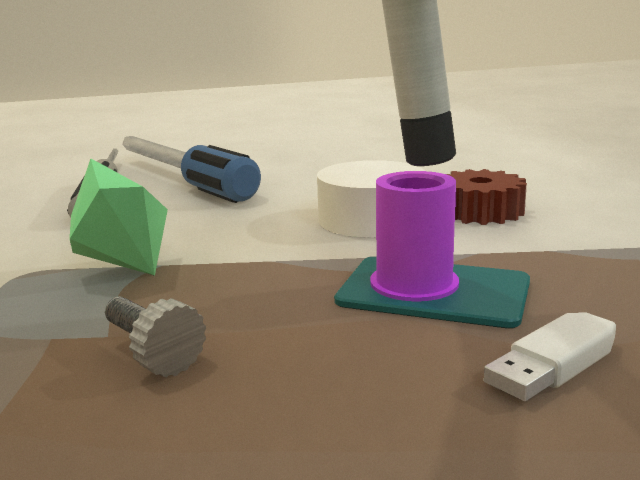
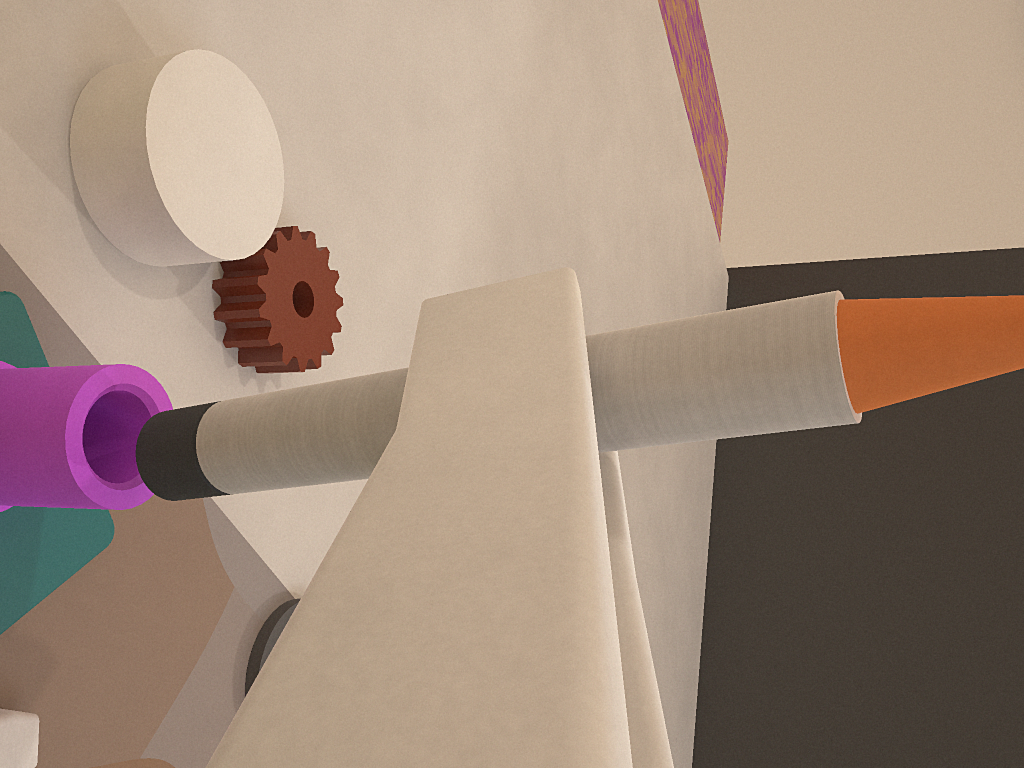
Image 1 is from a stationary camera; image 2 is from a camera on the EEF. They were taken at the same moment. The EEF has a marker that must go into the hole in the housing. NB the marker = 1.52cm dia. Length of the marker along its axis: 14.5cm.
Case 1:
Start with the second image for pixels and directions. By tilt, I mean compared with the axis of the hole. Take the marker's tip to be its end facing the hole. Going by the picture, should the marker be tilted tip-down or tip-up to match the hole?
tip-up
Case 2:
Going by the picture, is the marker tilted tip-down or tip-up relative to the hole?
tip-down
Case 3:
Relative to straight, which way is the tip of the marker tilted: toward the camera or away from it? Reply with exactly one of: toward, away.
away
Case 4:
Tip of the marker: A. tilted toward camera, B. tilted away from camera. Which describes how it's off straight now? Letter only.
B
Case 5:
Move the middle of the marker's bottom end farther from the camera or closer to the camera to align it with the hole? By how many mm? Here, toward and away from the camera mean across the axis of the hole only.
closer, 3 mm
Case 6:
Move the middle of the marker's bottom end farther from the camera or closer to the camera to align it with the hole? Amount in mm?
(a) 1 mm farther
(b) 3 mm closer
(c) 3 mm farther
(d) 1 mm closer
b
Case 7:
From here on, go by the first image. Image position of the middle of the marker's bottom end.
(431, 160)
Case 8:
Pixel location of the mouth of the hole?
(415, 180)
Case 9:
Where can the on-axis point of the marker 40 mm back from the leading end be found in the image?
(412, 24)
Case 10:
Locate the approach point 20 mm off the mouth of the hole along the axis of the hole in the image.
(416, 115)
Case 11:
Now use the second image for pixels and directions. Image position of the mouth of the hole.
(125, 436)
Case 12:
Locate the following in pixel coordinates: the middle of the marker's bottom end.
(169, 456)
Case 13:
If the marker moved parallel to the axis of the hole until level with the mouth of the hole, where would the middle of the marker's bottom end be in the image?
(139, 455)
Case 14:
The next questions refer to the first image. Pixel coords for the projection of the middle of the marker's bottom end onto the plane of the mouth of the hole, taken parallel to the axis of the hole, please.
(431, 180)
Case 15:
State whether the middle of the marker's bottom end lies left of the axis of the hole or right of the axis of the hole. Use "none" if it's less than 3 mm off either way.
right
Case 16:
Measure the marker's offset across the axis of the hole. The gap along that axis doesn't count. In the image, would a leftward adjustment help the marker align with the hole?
Yes
